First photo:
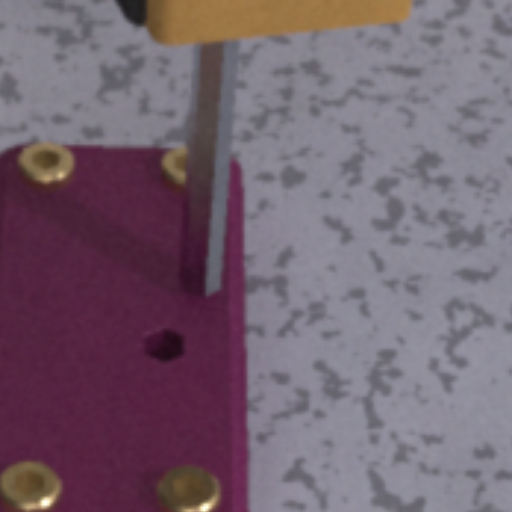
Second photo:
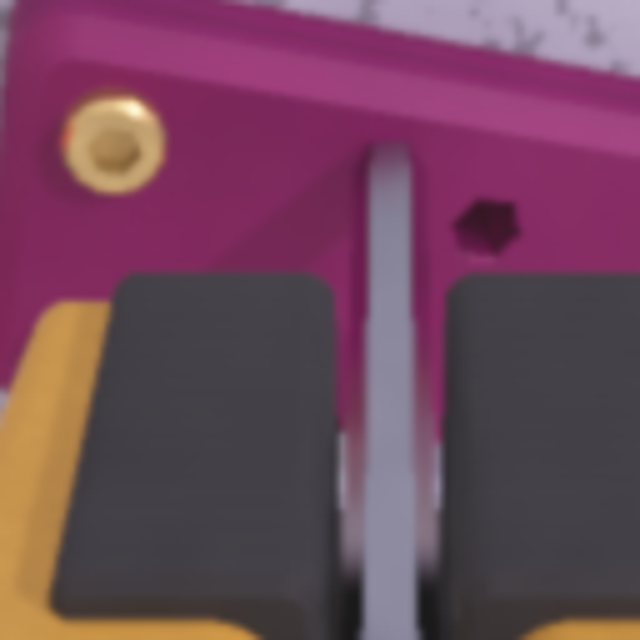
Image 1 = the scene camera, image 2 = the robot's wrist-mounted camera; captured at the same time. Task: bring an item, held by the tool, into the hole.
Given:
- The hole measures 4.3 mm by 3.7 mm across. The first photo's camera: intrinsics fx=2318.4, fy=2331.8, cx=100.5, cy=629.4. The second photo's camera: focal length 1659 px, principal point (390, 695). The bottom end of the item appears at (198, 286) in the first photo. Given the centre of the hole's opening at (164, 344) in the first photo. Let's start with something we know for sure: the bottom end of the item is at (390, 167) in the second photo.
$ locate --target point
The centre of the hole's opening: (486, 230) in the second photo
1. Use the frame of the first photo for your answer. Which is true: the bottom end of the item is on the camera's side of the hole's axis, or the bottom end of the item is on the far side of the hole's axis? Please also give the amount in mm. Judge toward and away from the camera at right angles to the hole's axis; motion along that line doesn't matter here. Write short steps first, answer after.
The first photo: tip at (198, 286), hole at (164, 344)
The second photo: tip at (390, 167), hole at (486, 230)
Let g be the gap along the axis, d the offset away from the first photo's camera, and s the offset to the right in the first photo
s ≈ 2.9 mm
In the first photo it looks 5.5 mm out along the axis: 0.68 g + 0.73 d - 0.01 s = 5.5
In the second photo it looks -5.1 mm out along the axis: 0.59 g - 0.5 d - 0.63 s = -5.1
Solving: g = 0.5 mm, d = 7.1 mm
=> 7.1 mm to the far side
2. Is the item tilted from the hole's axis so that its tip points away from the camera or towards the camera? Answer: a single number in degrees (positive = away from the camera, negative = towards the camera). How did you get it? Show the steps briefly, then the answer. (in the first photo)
If it were straight, the item would be seen about 44° from end-on
It's seen about 55° from end-on
Its rear end leans 55 - 44 = 11° away from the camera, so its tip points towards the camera
=> -11
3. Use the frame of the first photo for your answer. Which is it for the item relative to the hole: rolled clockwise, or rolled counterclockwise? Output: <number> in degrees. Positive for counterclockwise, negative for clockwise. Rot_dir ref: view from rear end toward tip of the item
16
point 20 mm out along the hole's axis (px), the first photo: (172, 183)
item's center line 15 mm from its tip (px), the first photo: (209, 147)
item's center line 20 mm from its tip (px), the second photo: (390, 376)
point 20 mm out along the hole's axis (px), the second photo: (570, 453)
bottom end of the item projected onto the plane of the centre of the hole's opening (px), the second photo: (388, 162)
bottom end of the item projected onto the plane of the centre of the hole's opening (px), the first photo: (198, 290)
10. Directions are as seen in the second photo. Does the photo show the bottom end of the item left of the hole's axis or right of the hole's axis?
left
